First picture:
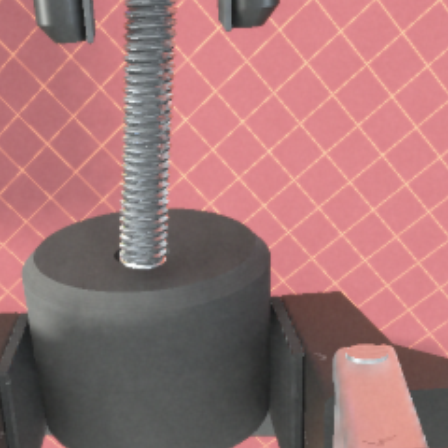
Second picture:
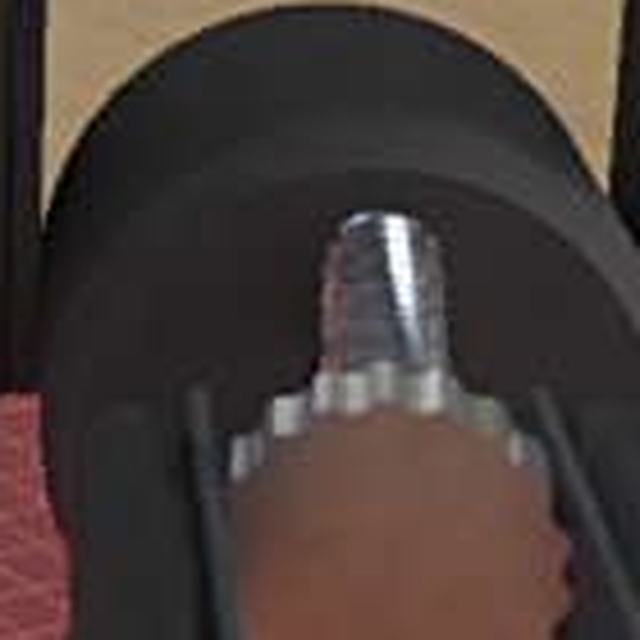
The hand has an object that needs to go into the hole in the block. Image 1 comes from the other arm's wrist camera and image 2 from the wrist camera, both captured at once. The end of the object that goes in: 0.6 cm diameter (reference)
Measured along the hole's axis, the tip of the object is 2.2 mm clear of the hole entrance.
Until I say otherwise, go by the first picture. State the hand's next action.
Tilt the object's rear end 6 degrees left, pivoting on its leading end. Move the object 7.9 mm away from the camera. Then slide it straight in.
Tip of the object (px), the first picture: [142, 260]
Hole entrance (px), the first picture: [141, 253]
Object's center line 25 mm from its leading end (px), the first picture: [149, 45]
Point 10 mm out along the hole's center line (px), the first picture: [135, 179]
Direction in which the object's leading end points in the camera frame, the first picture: [-0.03, 0.83, 0.56]
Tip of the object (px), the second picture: [382, 264]
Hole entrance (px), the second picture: [377, 394]
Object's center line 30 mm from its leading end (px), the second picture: [387, 503]
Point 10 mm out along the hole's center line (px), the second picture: [400, 473]
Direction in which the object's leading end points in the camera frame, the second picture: [0.11, -0.18, 0.98]
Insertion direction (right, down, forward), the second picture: [0.00, -0.19, 0.98]
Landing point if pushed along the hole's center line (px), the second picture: [378, 250]
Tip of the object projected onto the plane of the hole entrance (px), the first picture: [143, 277]
